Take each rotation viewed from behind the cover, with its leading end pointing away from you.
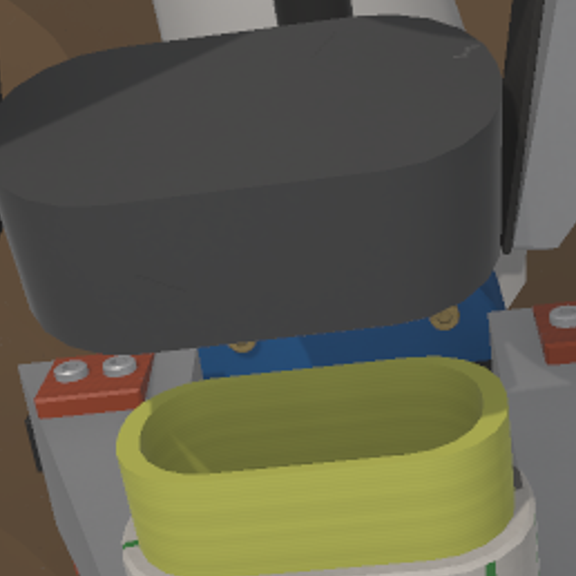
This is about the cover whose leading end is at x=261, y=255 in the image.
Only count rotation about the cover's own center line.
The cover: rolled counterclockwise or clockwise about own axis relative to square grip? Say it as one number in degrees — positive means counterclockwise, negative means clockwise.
+2
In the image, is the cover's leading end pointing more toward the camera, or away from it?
away
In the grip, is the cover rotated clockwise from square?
no
